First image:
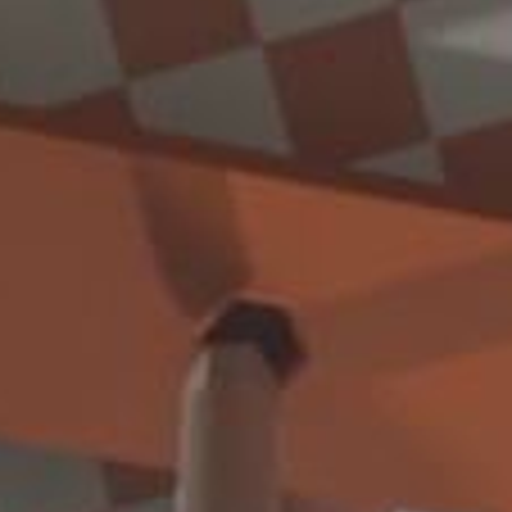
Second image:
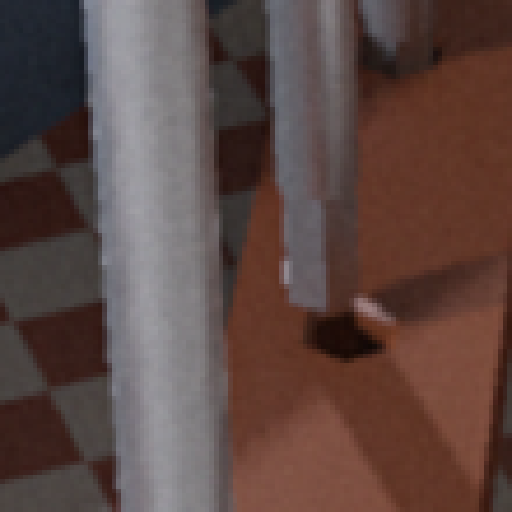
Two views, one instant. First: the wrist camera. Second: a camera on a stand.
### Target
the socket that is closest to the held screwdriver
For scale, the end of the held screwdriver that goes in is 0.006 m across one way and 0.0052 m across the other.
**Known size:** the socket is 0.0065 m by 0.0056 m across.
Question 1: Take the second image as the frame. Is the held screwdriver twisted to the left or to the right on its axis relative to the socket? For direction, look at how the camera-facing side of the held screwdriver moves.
Right

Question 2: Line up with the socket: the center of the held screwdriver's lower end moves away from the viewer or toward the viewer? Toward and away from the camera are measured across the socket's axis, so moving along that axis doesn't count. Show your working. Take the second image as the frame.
The second image: leading end at (323, 290), socket at (350, 329)
The first image: leading end at (232, 383), socket at (251, 346)
Let g be the gap along the axis, d the offset away from the second image's camera, and s the offset to the right in the second image
s ≈ -1.8 mm
In the second image it looks 2.8 mm out along the axis: 0.8 g + 0.6 d = 2.8
In the first image it looks -1.2 mm across the axis (right is positive): -1.0 d + 0.05 s = -1.2
Solving: g = 2.7 mm, d = 1.1 mm
So: Toward

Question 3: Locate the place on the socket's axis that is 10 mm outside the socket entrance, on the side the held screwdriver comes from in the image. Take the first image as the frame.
(251, 385)

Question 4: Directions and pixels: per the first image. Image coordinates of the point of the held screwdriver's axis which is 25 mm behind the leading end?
(229, 492)

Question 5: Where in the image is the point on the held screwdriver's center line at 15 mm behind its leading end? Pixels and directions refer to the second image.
(316, 117)

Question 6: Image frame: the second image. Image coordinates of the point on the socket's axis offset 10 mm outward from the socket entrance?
(346, 215)

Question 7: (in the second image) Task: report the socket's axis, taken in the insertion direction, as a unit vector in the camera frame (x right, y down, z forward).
[0.04, 0.88, 0.46]

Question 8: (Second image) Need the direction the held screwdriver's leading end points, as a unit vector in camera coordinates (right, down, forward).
[0.04, 0.88, 0.46]

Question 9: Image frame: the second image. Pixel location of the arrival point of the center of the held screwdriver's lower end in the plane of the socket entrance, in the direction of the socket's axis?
(325, 320)

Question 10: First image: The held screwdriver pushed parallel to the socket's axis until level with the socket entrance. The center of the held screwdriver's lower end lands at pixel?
(232, 373)
